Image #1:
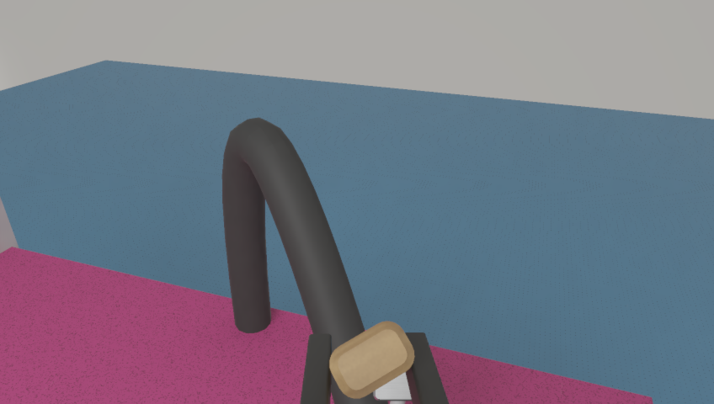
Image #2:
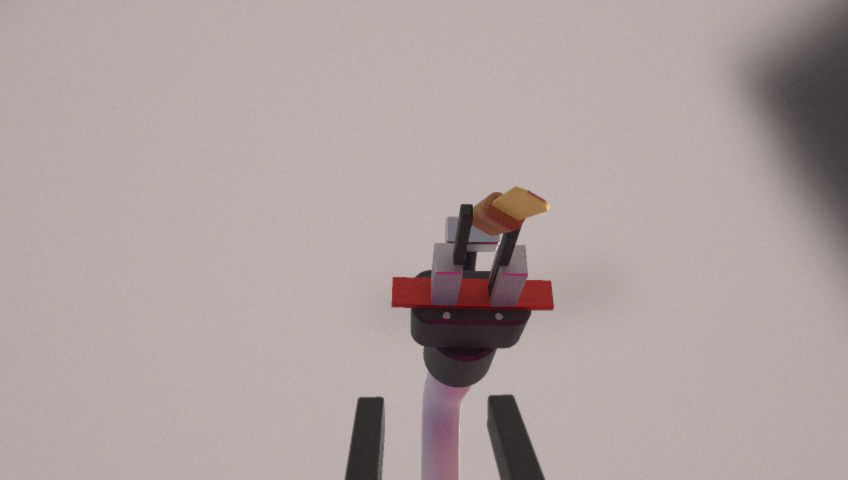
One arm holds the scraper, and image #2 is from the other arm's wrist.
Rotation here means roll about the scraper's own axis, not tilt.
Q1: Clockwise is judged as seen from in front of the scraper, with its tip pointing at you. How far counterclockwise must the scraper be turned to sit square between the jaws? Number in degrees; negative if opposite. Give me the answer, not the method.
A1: 29
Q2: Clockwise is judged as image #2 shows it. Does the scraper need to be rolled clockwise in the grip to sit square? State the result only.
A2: no
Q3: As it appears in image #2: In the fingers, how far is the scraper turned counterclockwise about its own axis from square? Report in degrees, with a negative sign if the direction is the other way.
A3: -29
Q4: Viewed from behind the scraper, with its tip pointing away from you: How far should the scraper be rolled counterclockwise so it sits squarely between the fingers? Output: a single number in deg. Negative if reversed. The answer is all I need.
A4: -29
